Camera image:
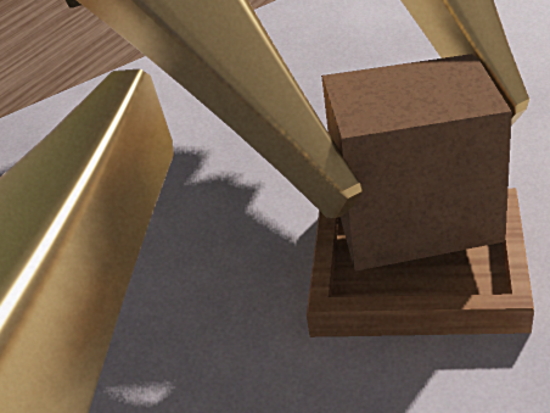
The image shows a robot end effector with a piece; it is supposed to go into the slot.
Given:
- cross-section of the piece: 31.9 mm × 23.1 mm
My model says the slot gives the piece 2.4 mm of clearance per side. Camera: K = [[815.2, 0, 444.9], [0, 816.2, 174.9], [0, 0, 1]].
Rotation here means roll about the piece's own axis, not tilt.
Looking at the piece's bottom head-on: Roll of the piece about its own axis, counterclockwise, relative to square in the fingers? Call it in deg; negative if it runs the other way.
23
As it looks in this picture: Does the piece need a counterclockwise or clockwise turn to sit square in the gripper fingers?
counterclockwise
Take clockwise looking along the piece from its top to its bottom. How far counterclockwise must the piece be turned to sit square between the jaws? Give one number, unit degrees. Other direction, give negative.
23
